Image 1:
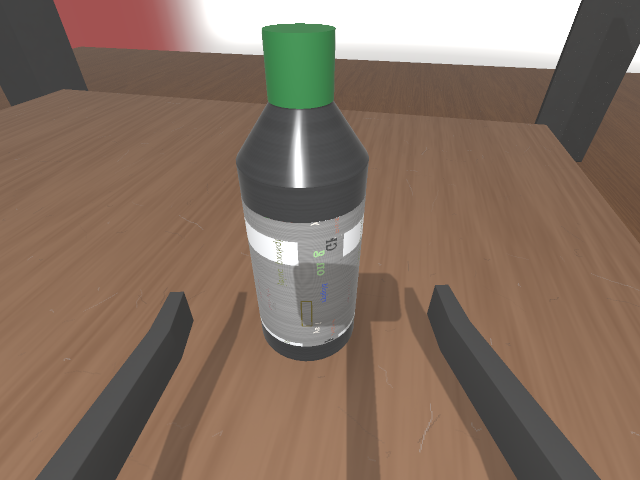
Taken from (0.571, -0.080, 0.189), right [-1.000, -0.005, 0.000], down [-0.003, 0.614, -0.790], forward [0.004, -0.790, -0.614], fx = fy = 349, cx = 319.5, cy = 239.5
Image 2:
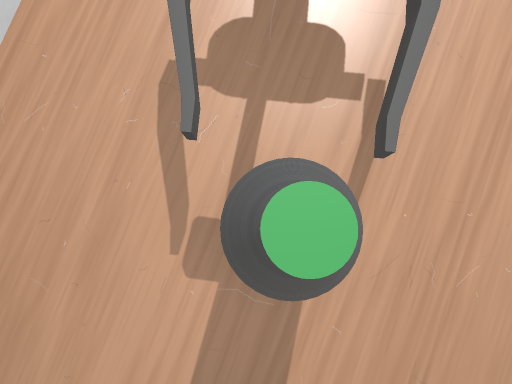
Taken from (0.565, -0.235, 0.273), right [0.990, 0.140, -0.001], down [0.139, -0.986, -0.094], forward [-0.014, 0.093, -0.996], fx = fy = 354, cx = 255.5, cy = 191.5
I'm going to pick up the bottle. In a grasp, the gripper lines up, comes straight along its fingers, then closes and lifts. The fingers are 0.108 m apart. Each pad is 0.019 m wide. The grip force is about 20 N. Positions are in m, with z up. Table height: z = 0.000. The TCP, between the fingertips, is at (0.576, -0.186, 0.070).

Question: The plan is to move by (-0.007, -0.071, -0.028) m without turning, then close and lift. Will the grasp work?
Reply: Yes.
